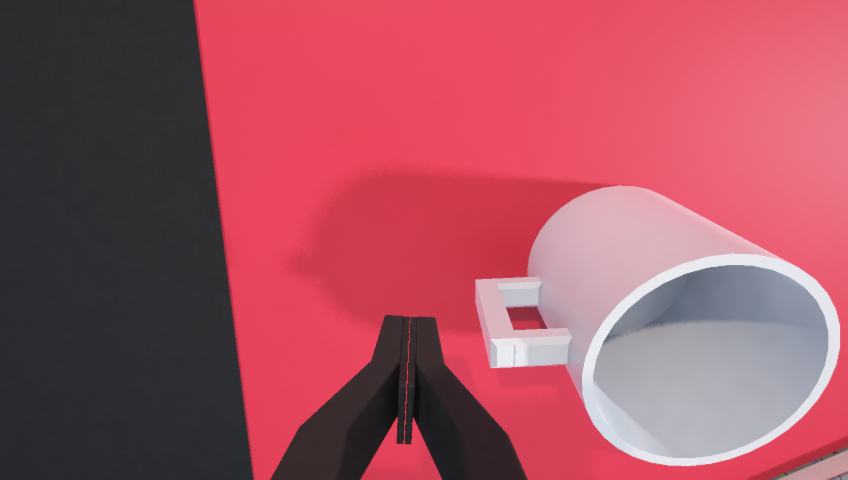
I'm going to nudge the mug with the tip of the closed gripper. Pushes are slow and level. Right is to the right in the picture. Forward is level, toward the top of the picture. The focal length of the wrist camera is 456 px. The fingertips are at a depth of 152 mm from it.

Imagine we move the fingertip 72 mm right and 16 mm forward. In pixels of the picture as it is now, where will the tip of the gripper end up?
(632, 299)

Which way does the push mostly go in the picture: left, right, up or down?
right

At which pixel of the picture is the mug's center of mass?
(627, 300)

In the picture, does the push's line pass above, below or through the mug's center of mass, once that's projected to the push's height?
Above it

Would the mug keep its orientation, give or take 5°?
No

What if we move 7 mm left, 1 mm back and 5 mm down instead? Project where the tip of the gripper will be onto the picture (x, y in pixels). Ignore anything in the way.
(389, 335)

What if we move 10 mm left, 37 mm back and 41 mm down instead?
(389, 361)

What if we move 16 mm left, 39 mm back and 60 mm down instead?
(380, 341)

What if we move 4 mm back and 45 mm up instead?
(404, 461)

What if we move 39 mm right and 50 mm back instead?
(514, 456)

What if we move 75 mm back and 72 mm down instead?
(414, 386)
